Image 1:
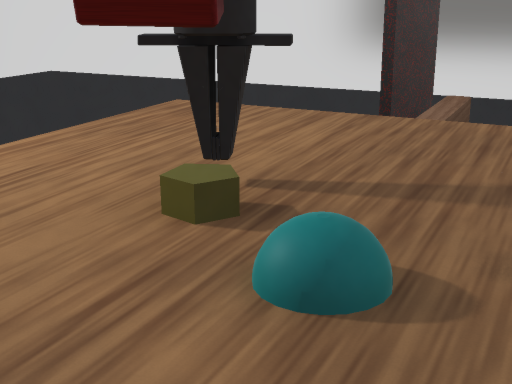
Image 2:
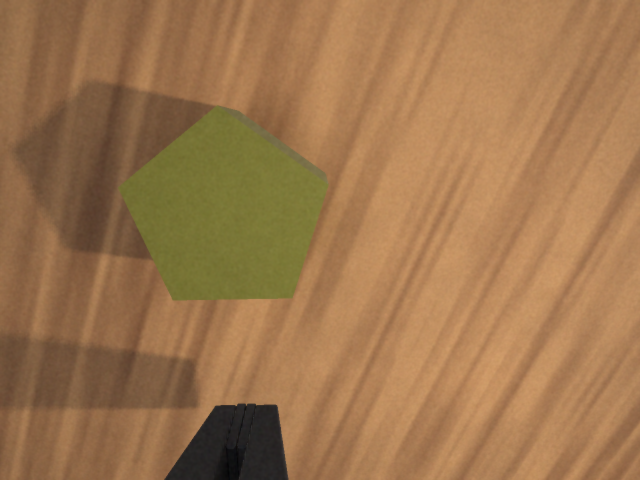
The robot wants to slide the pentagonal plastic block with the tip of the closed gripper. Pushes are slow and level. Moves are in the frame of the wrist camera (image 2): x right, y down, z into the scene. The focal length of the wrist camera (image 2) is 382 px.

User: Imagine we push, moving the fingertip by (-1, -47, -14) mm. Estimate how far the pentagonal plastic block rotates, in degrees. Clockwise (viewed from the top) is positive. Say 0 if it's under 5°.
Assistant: 0

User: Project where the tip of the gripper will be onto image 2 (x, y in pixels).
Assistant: (234, 251)

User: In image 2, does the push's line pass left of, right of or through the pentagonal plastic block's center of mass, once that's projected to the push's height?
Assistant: Through it

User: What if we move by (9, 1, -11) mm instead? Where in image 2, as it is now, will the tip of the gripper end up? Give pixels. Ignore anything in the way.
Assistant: (279, 455)
